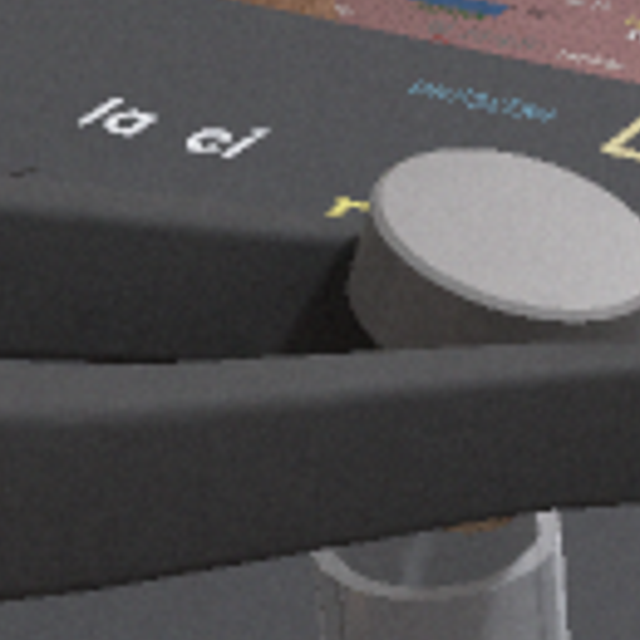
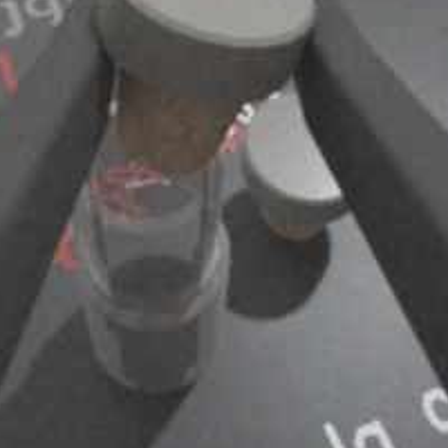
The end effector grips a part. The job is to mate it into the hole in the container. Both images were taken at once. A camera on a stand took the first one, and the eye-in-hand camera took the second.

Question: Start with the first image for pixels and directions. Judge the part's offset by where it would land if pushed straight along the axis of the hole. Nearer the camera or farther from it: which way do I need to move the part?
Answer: Farther from it.
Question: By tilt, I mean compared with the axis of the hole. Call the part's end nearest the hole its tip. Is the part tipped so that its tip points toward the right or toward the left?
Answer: Its tip points toward the left.
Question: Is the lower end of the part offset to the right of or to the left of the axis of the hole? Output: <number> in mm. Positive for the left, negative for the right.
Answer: -1.5
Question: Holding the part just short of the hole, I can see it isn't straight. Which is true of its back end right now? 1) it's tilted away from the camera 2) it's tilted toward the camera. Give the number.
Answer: 2
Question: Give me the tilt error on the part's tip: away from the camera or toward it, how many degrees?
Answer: Away from the camera, 5°
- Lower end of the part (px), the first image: [442, 483]
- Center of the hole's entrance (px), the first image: [435, 532]
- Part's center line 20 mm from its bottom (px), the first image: [483, 350]
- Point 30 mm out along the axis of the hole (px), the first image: [416, 320]
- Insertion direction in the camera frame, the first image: [0.08, 0.81, 0.58]
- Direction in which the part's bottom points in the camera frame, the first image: [-0.24, 0.74, 0.63]
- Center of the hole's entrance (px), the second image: [147, 157]
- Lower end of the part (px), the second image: [165, 135]
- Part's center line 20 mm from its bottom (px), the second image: [190, 55]
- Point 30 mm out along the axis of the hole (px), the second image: [142, 66]
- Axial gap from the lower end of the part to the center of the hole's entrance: 9.1 mm
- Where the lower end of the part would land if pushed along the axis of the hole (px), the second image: [166, 160]
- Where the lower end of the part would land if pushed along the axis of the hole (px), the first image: [448, 546]
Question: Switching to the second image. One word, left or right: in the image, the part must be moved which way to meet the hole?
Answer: left
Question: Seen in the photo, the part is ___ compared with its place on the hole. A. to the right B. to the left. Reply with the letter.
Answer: A
